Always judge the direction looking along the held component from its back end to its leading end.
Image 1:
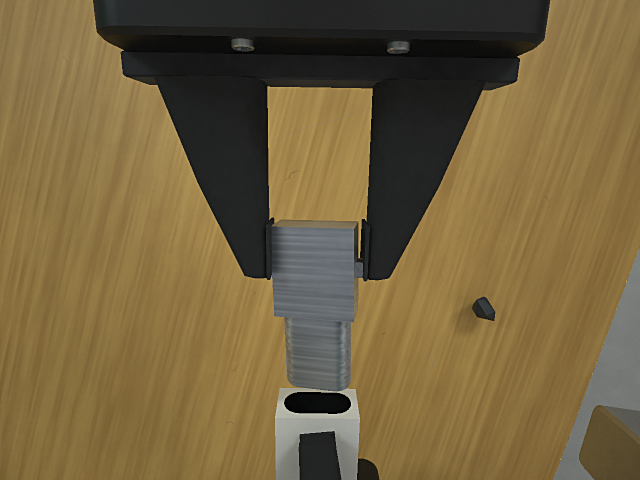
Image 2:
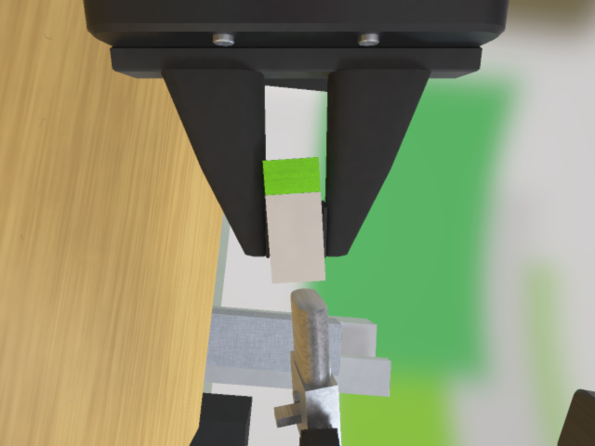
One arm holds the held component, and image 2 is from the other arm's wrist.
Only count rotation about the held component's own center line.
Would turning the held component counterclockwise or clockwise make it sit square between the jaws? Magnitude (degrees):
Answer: 12.4 degrees counterclockwise
